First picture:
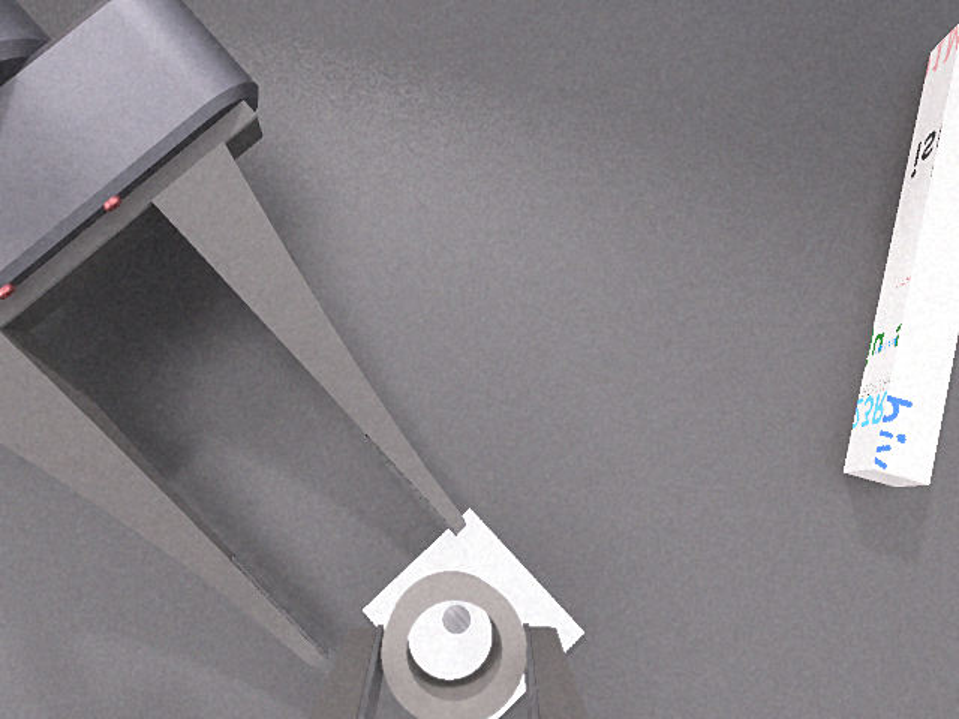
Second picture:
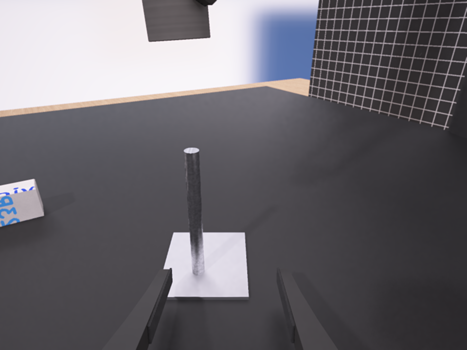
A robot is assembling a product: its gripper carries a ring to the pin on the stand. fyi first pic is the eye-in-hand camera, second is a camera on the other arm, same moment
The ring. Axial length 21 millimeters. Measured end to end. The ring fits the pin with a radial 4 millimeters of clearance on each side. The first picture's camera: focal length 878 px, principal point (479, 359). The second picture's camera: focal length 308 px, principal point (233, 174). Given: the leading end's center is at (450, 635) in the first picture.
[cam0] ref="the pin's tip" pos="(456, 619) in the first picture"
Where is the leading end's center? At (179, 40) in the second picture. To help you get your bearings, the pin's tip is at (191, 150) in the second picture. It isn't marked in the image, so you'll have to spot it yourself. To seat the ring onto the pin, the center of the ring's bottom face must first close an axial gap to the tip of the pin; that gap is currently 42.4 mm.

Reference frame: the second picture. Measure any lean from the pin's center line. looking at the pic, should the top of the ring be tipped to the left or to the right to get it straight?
right
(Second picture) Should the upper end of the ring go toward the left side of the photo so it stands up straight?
No
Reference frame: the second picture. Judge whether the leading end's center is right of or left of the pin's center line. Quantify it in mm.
left, 1.8 mm
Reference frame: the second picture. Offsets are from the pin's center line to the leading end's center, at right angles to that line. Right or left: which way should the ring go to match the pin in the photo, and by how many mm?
Right, 1.8 mm
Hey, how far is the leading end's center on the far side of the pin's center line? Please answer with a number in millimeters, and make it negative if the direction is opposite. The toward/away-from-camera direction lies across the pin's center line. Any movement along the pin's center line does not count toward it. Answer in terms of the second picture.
-1.3
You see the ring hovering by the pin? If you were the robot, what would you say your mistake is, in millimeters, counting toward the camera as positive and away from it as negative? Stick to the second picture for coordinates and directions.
+1.3 mm
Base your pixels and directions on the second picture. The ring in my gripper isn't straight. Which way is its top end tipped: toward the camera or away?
Away from the camera.
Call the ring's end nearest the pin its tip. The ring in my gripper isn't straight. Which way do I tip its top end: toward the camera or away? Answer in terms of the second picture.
Toward the camera.
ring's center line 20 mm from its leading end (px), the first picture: (454, 649)
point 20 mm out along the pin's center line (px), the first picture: (453, 631)
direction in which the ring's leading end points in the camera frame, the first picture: [-0.06, 0.20, 0.98]
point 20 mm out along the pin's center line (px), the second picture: (188, 102)
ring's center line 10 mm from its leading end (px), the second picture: (176, 7)
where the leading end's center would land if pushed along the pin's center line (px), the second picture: (187, 151)
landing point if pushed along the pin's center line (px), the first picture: (457, 608)
